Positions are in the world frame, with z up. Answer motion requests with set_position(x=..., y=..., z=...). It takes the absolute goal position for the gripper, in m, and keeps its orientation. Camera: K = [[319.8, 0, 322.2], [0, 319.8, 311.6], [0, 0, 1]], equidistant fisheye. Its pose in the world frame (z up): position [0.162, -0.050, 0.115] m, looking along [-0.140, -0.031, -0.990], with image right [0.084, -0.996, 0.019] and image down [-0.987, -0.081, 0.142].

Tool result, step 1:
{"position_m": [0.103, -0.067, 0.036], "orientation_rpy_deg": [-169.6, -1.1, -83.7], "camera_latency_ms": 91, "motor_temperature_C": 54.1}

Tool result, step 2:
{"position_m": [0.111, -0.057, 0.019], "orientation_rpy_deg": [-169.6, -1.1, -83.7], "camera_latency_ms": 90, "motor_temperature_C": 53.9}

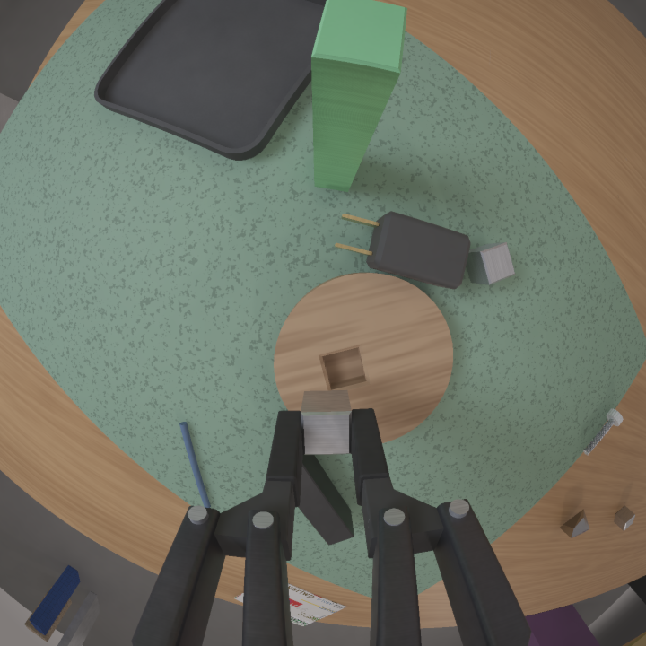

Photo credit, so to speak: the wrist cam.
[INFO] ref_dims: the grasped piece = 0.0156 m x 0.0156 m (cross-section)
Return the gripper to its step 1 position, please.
set_position(x=0.103, y=-0.067, z=0.036)

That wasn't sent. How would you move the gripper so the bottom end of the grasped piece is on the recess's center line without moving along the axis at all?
set_position(x=0.118, y=-0.066, z=0.019)
